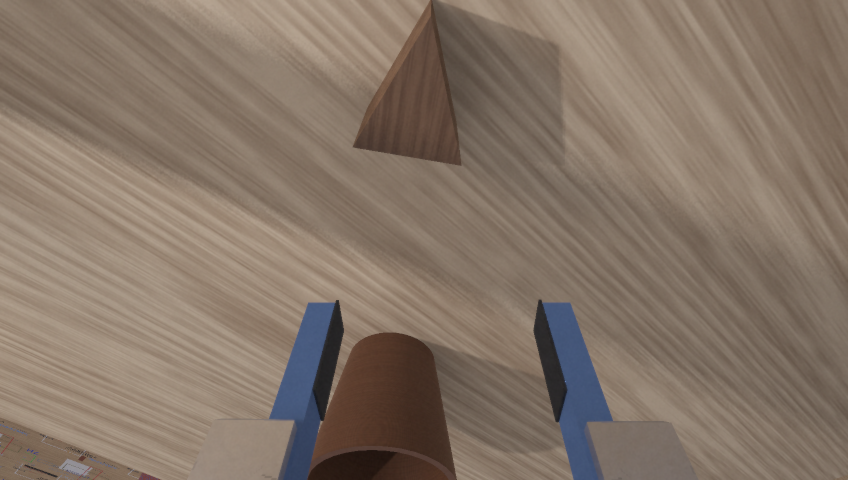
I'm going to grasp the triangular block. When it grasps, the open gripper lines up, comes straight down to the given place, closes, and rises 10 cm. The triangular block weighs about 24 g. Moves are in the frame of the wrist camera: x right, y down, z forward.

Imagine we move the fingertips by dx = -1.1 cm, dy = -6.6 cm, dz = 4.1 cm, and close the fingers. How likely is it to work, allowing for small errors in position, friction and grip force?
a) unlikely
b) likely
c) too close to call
c

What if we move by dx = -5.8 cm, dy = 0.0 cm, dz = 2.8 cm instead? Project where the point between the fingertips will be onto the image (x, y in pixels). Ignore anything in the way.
(283, 302)

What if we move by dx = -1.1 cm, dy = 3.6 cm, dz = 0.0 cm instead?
(402, 429)
